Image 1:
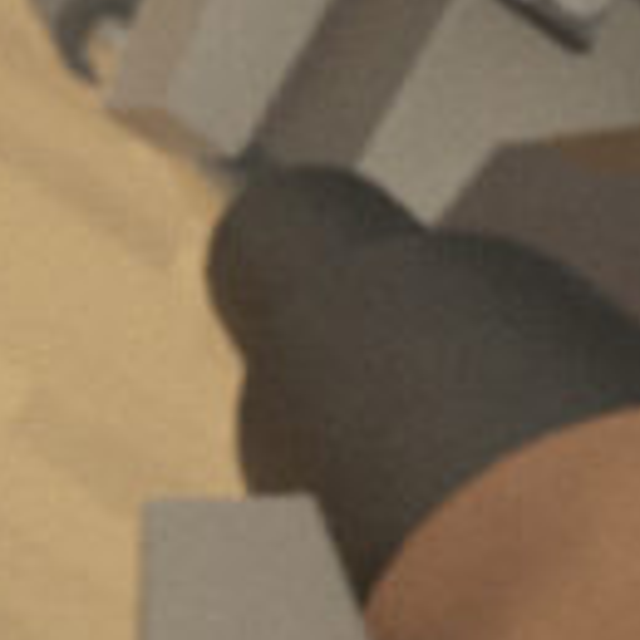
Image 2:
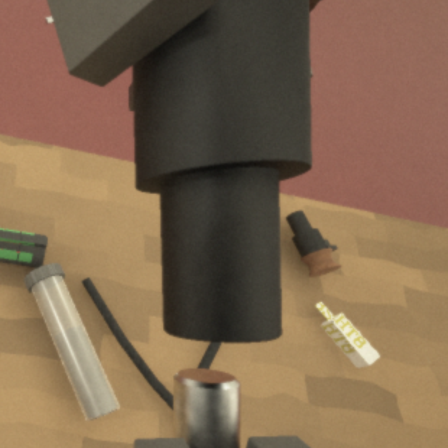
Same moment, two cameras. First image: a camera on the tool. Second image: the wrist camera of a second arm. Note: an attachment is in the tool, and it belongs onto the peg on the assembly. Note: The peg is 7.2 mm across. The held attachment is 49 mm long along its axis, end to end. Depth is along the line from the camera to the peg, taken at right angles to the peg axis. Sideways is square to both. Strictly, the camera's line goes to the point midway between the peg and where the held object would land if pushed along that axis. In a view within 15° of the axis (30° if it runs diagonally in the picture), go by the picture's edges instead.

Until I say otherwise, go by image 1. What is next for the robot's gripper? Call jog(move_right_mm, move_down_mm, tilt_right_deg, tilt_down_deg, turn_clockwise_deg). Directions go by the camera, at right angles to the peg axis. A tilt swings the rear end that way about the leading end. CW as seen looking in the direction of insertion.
jog(0.2, 1.5, -1, -1, 0)
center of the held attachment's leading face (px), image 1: (309, 265)
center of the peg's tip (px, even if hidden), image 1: (285, 256)
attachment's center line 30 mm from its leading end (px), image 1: (588, 610)
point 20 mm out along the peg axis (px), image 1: (412, 420)
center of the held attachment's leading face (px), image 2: (219, 333)
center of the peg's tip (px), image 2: (205, 375)
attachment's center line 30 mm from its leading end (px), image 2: (213, 68)
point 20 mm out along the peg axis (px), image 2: (205, 204)
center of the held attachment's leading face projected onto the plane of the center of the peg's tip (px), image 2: (219, 377)
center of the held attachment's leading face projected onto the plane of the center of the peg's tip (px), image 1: (283, 233)
